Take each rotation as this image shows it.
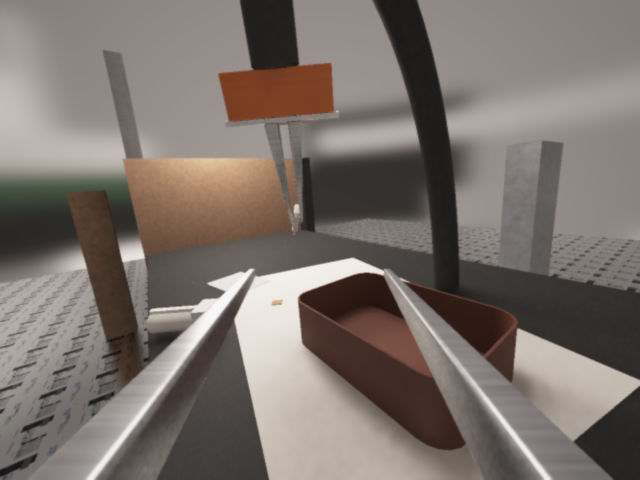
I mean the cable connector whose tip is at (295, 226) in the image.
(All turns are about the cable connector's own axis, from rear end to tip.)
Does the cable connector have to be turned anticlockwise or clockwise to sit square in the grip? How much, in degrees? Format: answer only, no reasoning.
Anticlockwise, 14°
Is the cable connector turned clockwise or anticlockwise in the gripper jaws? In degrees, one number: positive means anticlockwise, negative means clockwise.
-14
